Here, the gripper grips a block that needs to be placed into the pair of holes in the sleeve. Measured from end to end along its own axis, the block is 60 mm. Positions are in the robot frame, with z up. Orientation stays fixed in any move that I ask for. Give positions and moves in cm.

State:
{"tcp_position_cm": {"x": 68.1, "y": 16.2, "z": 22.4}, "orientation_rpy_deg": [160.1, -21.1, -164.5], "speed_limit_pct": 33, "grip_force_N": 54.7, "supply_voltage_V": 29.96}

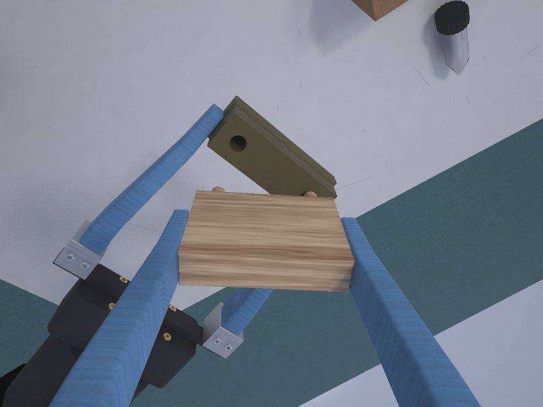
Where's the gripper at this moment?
{"x": 68.1, "y": 16.2, "z": 22.4}
